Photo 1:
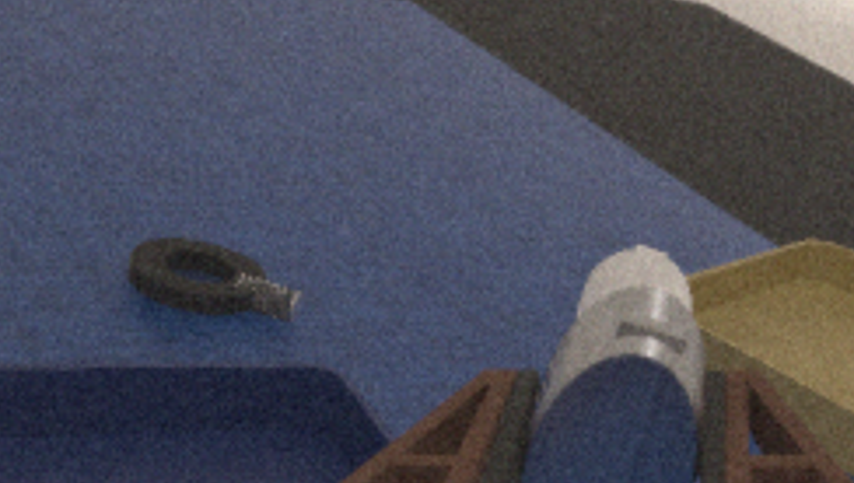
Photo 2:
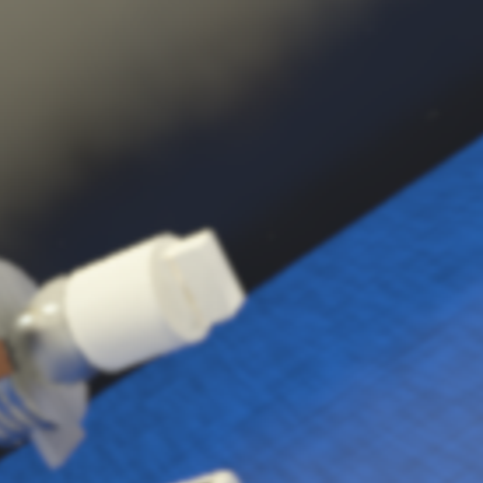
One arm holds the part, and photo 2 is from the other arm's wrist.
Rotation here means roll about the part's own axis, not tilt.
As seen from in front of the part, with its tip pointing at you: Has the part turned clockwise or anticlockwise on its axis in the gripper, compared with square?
Anticlockwise

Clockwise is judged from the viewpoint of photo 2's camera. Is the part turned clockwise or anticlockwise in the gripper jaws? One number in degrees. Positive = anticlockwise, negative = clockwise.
19

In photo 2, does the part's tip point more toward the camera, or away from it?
Toward

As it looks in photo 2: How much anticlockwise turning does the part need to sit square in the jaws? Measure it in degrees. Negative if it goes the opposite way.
-19
